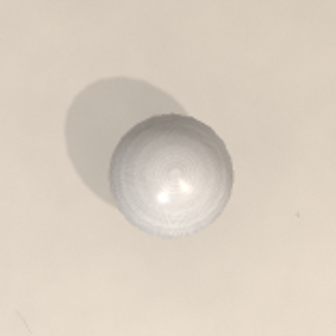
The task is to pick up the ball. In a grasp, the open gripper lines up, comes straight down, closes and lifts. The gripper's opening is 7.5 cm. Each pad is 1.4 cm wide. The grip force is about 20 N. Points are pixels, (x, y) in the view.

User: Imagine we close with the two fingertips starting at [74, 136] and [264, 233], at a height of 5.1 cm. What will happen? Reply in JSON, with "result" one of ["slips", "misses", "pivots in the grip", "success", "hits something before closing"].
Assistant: {"result": "misses"}
